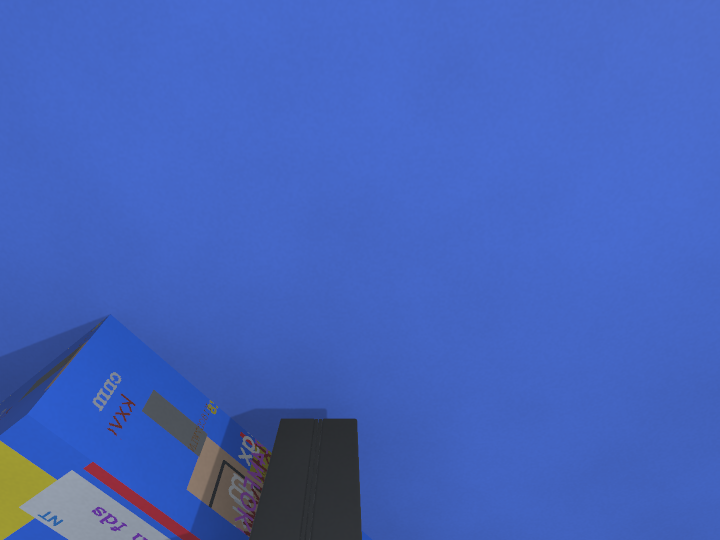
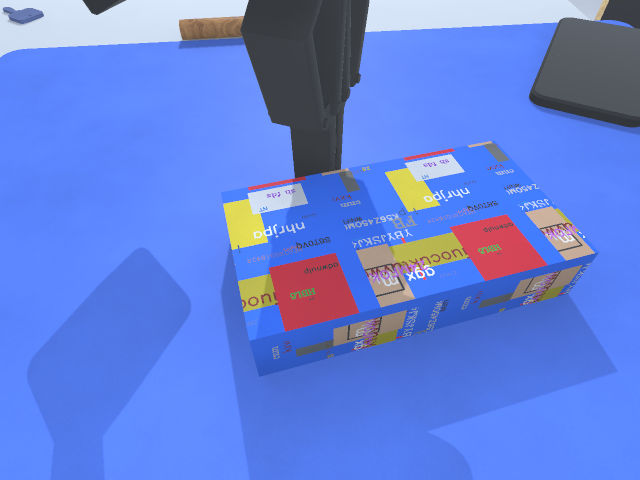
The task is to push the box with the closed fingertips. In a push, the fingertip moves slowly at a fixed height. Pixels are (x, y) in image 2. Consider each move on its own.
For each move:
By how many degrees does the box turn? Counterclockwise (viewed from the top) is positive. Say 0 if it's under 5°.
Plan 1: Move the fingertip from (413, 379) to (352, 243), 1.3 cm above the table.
-31
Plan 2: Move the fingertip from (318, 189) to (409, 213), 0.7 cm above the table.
-18
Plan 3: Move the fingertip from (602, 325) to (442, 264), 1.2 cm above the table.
17
